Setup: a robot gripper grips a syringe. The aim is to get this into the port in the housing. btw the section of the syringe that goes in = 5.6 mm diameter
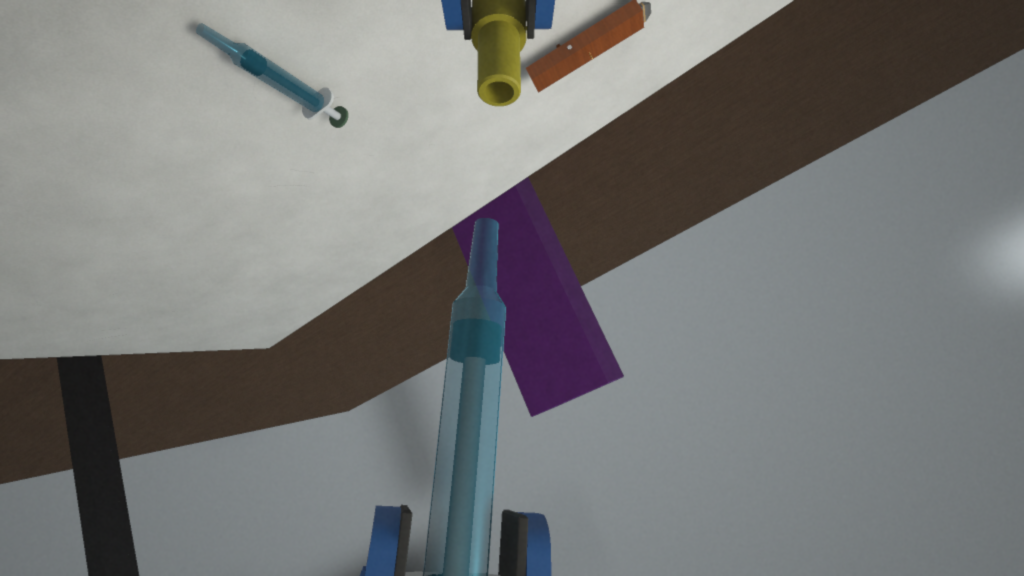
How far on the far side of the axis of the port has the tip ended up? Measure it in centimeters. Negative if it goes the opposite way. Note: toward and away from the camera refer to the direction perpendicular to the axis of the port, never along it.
0.22

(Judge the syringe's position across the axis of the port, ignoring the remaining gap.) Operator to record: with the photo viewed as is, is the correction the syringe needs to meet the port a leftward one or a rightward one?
Rightward

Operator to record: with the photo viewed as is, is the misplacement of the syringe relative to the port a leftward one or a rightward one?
Leftward

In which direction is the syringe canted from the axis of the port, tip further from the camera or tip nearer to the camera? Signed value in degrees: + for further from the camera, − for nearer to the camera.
1.4
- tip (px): (486,223)
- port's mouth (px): (499,92)
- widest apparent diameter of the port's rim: 30 px
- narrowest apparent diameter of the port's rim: 22 px
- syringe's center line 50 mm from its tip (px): (461,508)
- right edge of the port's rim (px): (514,92)
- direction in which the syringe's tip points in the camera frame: [0.06, -0.93, 0.37]
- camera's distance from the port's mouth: 10.8 cm
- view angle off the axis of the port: 47.8 degrees
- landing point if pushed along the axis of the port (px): (487,99)
